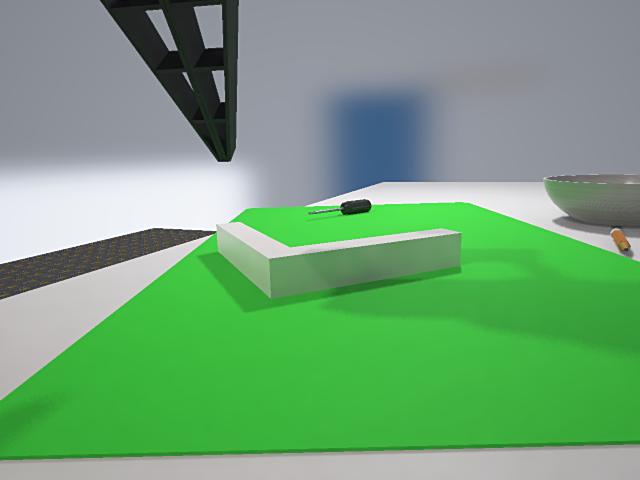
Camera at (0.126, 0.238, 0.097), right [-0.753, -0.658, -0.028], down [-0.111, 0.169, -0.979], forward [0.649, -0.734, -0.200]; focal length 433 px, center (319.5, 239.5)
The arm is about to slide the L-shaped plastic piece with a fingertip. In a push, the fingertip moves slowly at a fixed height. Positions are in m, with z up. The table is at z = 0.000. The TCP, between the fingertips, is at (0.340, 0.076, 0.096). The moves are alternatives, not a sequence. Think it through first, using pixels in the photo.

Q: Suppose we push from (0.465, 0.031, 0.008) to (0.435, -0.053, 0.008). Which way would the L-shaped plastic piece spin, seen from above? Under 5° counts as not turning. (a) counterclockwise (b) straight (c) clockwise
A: Center of mass: (308, 254)
Path: (190, 255) to (281, 243)
Looking along the push, its line passes 0.082 m left of the center of mass.
Pushing on the left turns it clockwise.
Answer: c

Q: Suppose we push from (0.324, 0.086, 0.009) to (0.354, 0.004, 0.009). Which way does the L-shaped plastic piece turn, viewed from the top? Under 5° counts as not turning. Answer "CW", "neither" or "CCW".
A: Center of mass: (308, 254)
Path: (241, 304) to (300, 266)
Looking along the push, its line passes 0.001 m right of the center of mass.
That leaves almost no lever to turn it.
Answer: neither

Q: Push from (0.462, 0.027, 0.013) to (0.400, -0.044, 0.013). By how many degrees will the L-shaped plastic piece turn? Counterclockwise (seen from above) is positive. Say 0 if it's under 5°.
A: Center of mass: (308, 254)
Path: (195, 249) to (299, 243)
Looking along the push, its line passes 0.048 m left of the center of mass.
Pushing on the left turns it clockwise.
Answer: -26
